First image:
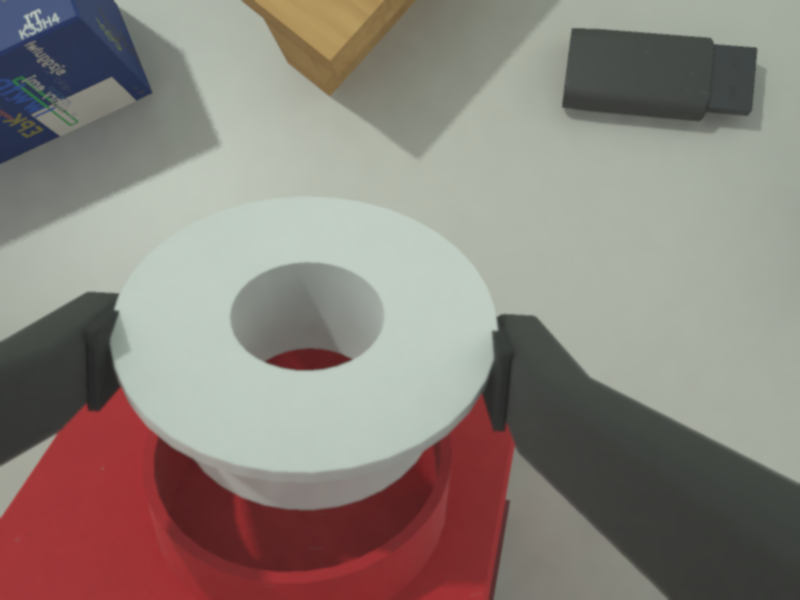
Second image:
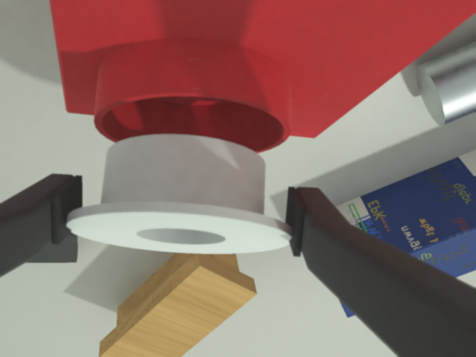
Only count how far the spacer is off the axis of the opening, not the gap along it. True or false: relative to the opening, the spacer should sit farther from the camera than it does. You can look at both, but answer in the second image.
False

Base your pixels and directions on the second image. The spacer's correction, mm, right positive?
1.3 mm

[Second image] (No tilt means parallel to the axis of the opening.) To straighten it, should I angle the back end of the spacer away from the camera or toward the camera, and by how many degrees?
Away from the camera, 2 degrees

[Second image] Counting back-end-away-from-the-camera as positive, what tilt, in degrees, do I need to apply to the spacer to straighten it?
2 degrees

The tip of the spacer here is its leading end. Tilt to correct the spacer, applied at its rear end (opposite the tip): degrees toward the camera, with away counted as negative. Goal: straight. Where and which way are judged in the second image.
-2°

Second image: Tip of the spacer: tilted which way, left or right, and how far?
2° to the right

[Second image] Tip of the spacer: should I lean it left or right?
Left.
